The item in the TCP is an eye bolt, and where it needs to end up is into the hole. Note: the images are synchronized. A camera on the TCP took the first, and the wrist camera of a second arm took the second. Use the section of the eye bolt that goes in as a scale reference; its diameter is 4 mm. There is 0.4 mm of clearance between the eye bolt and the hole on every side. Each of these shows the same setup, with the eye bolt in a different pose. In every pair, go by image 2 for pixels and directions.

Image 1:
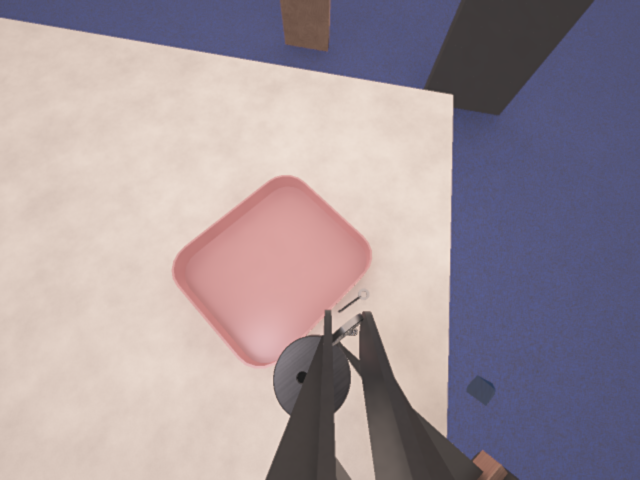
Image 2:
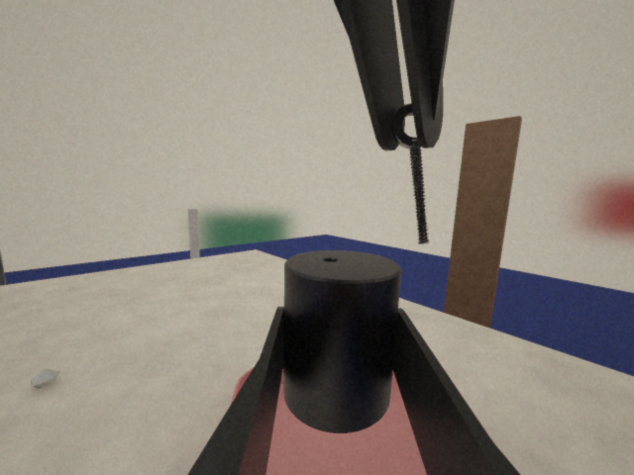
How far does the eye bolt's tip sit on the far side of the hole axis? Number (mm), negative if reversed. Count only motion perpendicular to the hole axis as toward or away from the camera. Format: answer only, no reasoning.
8.8
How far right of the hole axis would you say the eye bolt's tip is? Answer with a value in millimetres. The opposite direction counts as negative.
30.4
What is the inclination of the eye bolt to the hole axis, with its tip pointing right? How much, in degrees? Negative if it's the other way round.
9
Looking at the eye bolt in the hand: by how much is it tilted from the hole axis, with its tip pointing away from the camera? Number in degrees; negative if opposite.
-5
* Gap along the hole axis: 6.1 mm

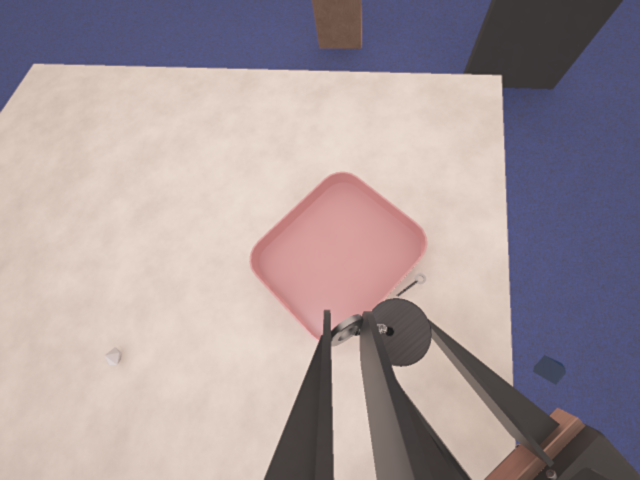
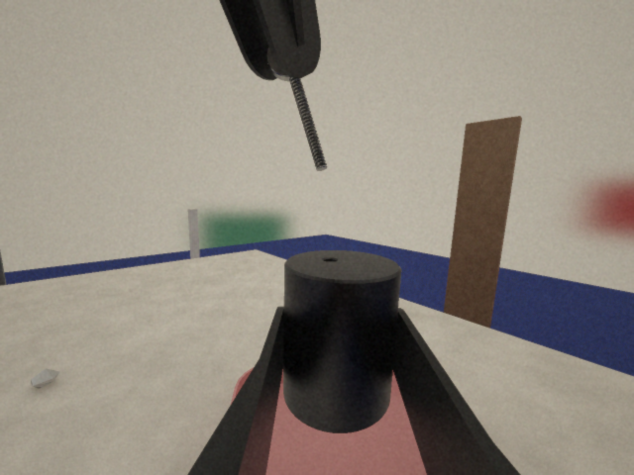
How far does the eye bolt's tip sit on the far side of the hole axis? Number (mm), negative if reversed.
4.4
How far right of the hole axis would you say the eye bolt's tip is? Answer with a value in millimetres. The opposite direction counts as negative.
-3.7
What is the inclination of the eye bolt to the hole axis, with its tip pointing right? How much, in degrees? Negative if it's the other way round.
19
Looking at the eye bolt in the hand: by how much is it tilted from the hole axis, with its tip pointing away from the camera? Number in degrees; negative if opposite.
-13
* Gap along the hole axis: 29.4 mm

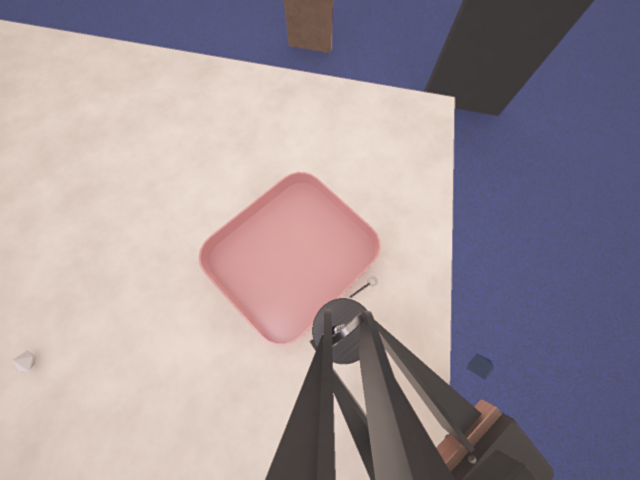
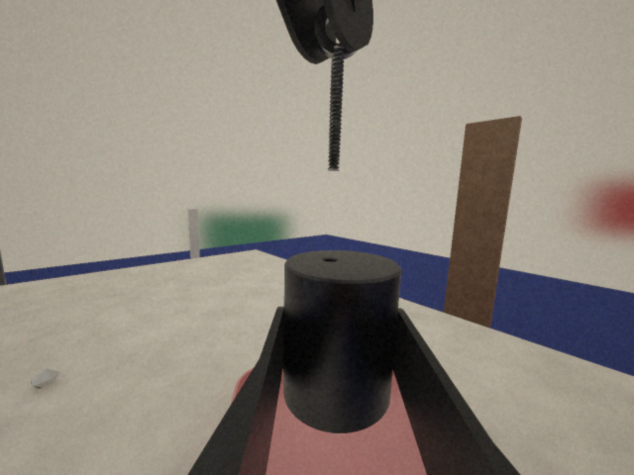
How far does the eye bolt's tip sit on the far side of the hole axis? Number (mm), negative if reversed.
0.0
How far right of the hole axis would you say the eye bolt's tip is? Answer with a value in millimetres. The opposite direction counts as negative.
0.0
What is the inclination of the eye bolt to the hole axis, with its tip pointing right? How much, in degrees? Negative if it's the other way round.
0
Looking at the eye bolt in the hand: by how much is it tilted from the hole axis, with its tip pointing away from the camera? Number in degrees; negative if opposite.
0
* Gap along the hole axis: 28.6 mm

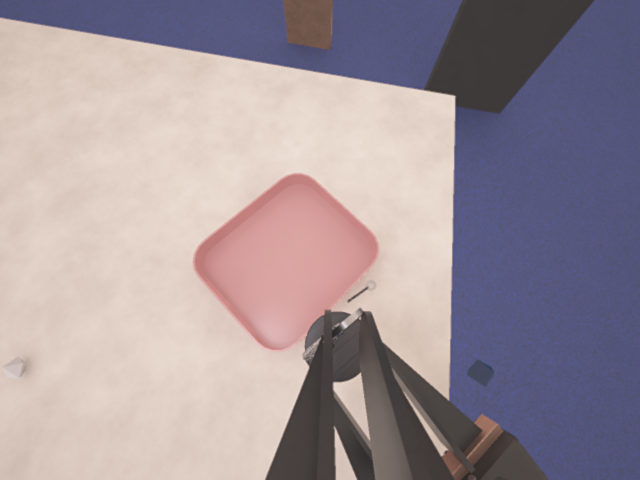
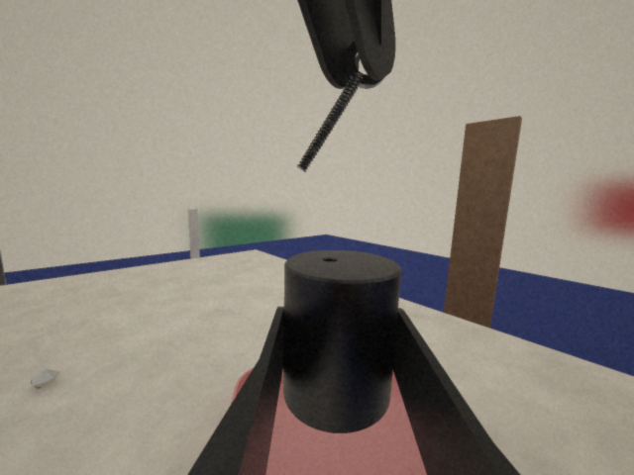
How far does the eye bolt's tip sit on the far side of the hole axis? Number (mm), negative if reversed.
5.1
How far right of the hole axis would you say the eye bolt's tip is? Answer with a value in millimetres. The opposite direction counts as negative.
-10.4
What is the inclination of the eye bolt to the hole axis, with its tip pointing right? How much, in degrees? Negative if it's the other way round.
-31
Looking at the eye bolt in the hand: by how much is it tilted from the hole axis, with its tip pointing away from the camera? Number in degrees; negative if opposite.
-2
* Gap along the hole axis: 29.0 mm
